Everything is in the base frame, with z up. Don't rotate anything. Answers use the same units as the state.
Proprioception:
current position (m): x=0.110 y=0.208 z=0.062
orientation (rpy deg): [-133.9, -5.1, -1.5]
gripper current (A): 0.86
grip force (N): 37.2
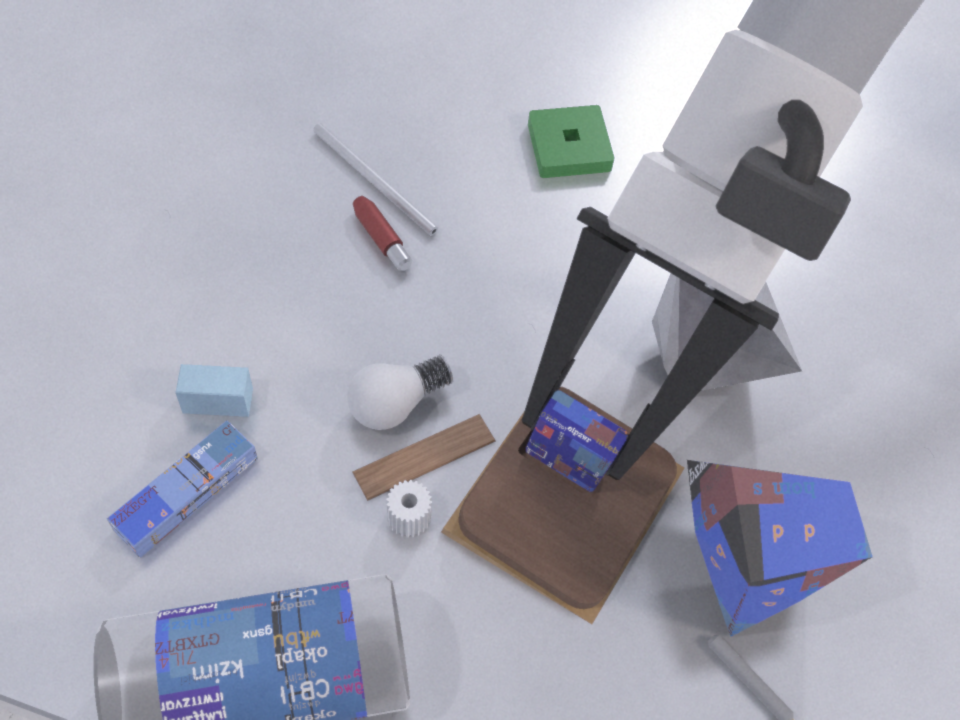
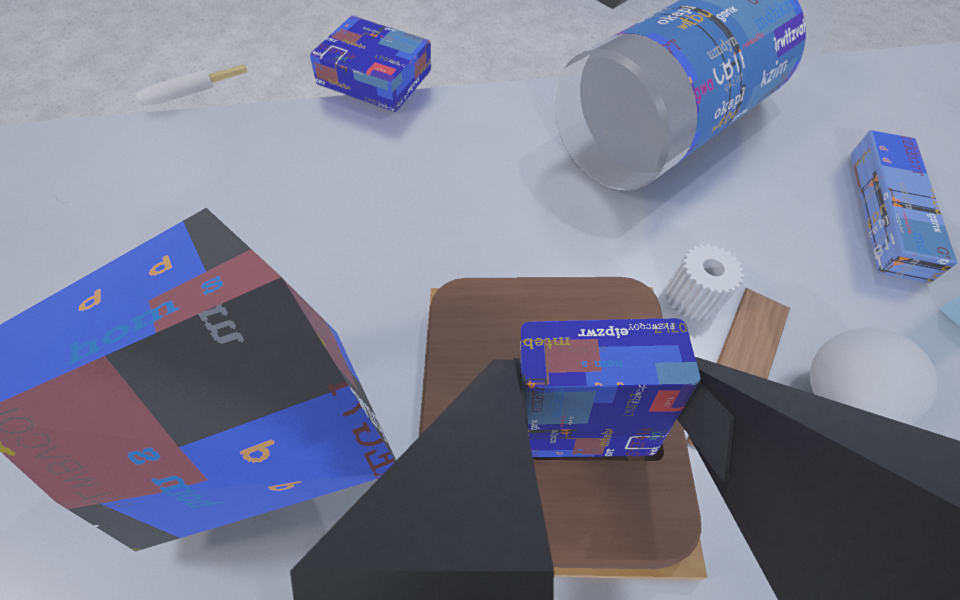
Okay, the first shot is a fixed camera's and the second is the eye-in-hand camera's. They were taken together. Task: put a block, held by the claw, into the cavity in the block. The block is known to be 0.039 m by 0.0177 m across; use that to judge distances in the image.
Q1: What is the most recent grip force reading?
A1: 37.2 N
